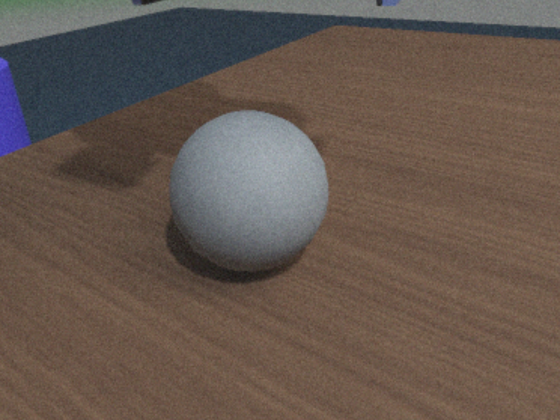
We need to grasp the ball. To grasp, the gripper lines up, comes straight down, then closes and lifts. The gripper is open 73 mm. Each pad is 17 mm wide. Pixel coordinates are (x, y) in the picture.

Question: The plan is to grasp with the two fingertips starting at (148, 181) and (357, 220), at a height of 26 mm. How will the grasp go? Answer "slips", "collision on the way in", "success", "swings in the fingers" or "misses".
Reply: success
